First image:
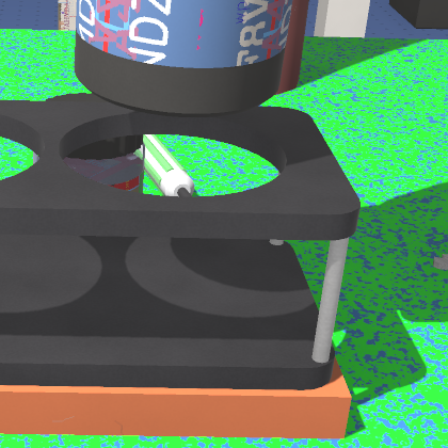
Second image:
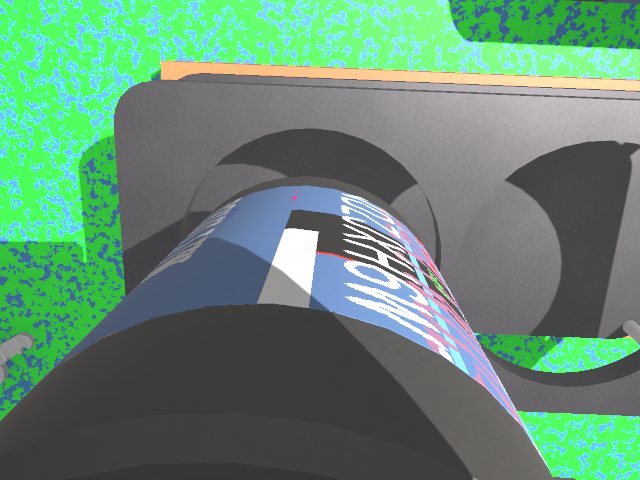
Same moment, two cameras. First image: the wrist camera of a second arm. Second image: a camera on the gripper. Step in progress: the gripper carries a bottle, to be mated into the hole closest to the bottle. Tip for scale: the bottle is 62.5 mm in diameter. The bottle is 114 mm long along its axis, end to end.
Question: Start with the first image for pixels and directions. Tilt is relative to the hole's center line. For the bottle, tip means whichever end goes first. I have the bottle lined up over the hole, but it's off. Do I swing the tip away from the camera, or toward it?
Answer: Toward the camera.
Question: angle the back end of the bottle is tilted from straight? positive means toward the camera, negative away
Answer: +3°
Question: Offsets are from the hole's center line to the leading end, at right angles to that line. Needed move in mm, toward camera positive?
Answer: 3.6 mm
